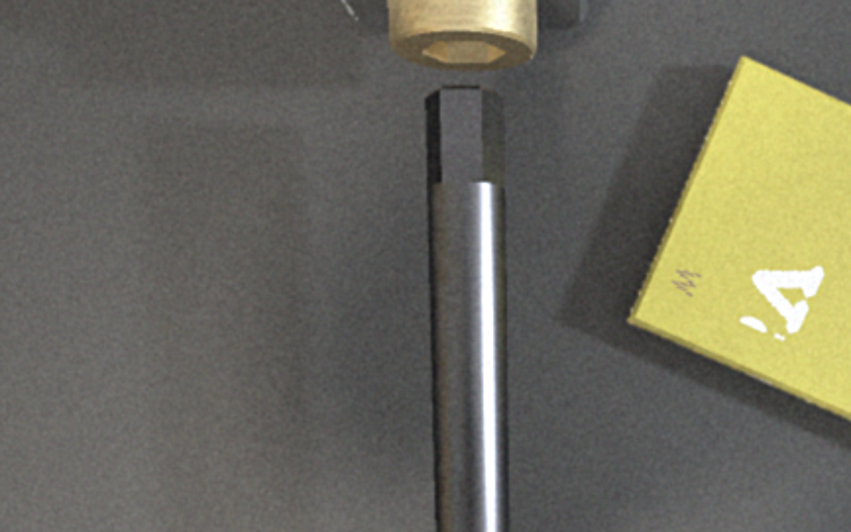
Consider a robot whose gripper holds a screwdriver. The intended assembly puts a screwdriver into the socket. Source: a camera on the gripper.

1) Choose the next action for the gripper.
It's lined up and straight, so slide it straight in.
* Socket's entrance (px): (463, 52)
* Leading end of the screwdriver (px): (464, 93)
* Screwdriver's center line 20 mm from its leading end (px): (467, 281)
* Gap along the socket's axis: 4.2 mm
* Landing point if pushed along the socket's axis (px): (463, 52)
